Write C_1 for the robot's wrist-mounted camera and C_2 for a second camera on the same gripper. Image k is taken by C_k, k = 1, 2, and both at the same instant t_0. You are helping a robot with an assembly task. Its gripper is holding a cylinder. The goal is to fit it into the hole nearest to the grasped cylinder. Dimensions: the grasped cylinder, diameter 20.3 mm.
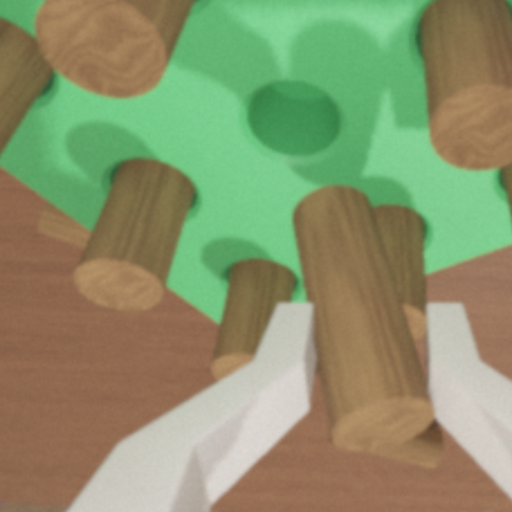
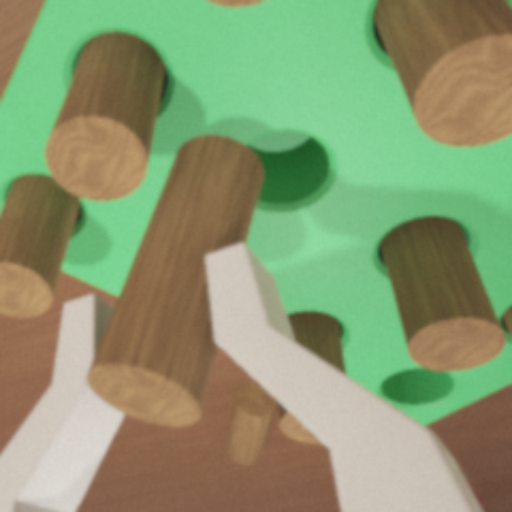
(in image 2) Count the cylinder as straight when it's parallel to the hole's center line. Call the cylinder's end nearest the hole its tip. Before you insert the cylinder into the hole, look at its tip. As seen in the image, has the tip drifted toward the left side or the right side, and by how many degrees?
The right side, 12.1 degrees
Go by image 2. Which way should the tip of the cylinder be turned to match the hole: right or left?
Left
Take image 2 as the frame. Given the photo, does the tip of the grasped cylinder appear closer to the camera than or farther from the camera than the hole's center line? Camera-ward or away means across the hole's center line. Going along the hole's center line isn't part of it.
Closer
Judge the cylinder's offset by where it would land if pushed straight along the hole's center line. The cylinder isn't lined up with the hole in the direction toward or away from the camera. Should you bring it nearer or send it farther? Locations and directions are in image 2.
Farther
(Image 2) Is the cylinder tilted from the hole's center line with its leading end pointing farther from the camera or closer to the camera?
Closer
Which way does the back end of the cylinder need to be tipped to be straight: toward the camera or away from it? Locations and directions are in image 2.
The back end needs to be tipped toward the camera.
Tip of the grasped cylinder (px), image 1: [332, 214]
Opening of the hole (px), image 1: [293, 125]
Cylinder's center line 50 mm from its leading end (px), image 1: [375, 391]
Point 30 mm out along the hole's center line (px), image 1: [279, 213]
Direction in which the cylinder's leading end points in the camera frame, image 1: [-0.24, -0.71, 0.67]
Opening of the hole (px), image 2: [282, 173]
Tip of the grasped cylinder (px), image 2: [218, 169]
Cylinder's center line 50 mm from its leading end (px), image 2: [154, 360]
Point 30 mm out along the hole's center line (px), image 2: [290, 257]
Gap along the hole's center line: 14.1 mm
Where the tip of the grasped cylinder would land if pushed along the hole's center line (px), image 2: [219, 135]
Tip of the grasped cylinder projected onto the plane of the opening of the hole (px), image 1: [335, 176]
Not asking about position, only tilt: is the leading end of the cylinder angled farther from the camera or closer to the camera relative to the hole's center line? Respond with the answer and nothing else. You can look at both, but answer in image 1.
Farther
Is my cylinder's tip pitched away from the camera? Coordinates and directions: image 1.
Yes.
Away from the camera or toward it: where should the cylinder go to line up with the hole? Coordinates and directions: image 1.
Toward it
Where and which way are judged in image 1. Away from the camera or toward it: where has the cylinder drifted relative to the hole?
Away from it
